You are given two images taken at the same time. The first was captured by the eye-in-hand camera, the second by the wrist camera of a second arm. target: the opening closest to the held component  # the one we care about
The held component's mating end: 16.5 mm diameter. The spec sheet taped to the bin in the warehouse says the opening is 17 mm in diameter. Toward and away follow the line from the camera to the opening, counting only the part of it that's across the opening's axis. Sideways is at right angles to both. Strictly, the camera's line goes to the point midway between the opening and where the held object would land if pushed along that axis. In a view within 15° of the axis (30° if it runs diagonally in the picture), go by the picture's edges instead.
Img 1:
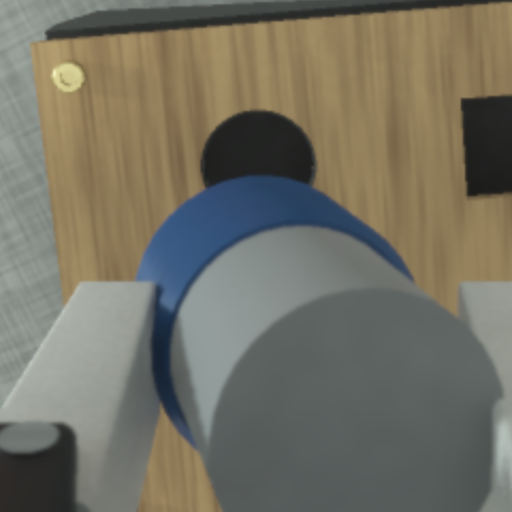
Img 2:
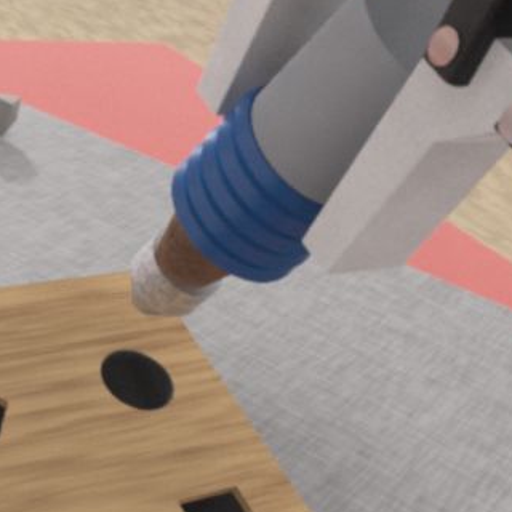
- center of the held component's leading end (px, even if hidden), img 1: x=216, y=241
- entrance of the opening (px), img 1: x=258, y=166
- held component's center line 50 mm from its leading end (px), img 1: x=295, y=349
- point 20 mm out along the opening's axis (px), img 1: x=253, y=201
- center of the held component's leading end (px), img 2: x=145, y=300
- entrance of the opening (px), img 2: x=137, y=379
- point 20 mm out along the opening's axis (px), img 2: x=175, y=319
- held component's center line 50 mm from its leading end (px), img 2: x=313, y=145
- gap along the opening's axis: 21.0 mm
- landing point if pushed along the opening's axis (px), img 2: x=107, y=364
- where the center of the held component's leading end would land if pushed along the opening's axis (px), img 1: x=225, y=201
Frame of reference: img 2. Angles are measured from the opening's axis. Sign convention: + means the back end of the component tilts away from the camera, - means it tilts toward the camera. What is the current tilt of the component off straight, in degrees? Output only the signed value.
-6
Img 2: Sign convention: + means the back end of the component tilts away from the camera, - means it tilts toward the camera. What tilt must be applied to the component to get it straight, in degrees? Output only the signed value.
+6
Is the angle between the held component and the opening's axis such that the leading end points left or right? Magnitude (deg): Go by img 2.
left, 13°
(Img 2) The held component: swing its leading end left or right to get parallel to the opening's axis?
right
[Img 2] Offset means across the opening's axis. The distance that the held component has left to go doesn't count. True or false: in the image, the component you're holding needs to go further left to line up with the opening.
False
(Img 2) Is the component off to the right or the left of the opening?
It's off to the left.
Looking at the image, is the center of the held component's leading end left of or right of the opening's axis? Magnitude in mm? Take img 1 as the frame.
left, 4.0 mm
